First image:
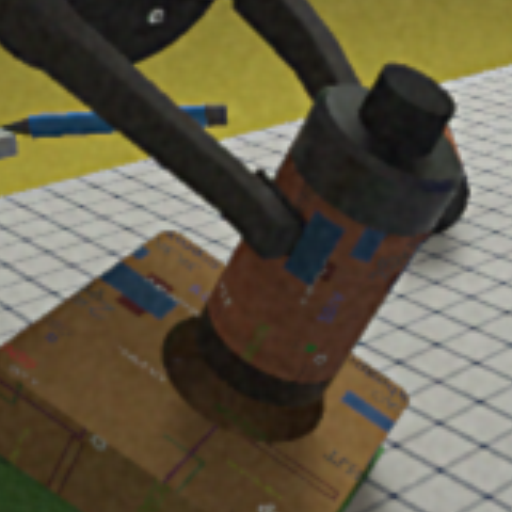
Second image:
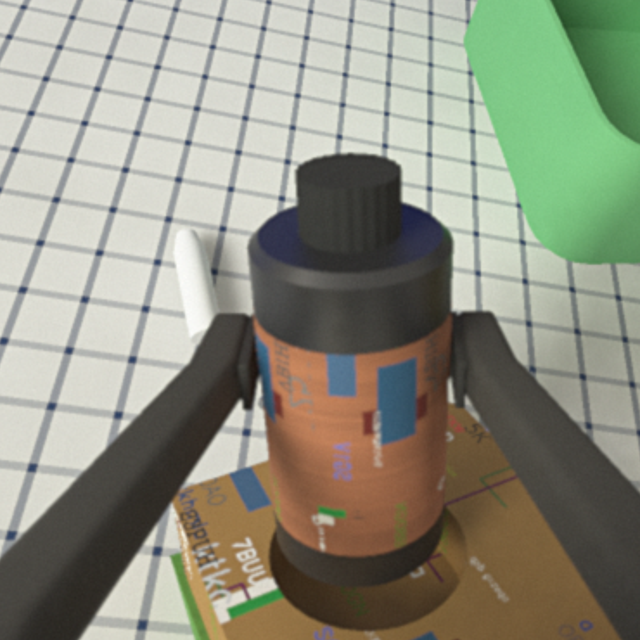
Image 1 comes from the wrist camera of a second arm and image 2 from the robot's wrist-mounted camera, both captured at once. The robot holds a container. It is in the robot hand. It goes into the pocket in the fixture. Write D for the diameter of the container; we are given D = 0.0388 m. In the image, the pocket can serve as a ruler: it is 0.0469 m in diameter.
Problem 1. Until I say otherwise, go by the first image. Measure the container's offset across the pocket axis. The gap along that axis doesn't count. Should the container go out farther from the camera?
No

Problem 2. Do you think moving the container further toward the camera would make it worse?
No

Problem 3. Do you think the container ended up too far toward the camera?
No

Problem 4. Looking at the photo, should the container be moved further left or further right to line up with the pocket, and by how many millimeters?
Further left, 1 mm
